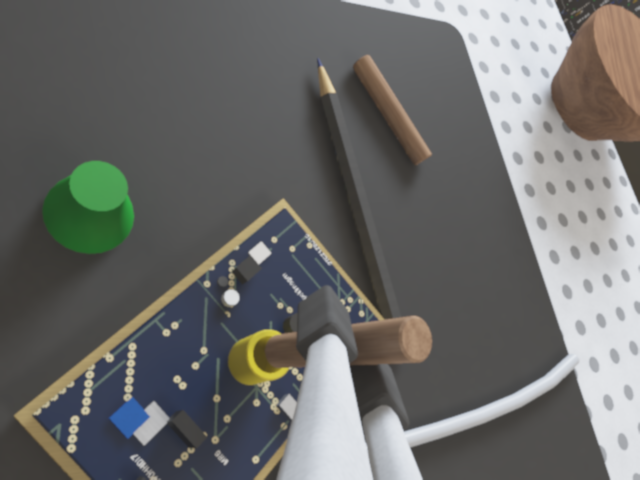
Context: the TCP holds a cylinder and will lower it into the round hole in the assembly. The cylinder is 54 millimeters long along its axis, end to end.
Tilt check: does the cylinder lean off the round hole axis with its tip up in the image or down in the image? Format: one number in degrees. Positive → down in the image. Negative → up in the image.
-7
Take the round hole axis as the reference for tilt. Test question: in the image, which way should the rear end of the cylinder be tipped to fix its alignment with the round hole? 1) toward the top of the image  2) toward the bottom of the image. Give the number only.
1
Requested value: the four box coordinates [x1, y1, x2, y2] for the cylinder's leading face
[265, 336, 290, 366]
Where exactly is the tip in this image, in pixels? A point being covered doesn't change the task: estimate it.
(278,351)
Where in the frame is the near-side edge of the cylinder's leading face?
(266,355)
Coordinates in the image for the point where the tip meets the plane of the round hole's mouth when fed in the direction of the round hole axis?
(268,354)
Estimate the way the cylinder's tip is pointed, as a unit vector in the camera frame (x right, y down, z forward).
[-0.56, 0.21, 0.80]
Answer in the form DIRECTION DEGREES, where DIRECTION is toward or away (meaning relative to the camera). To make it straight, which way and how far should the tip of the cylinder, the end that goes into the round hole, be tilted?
away 4
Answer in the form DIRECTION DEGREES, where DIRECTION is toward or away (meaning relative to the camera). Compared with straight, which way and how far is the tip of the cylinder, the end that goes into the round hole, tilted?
toward 4
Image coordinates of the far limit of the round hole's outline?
(285,349)
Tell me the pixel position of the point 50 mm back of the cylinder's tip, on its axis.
(402,340)
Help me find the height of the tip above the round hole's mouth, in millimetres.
7 mm
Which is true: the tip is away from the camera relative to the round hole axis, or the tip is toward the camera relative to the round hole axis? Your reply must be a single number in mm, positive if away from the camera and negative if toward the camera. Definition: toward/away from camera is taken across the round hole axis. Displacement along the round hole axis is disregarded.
0
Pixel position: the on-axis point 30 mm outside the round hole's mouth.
(319,337)
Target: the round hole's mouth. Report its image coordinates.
(270,354)
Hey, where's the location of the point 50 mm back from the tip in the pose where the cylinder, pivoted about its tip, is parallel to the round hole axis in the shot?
(381,316)
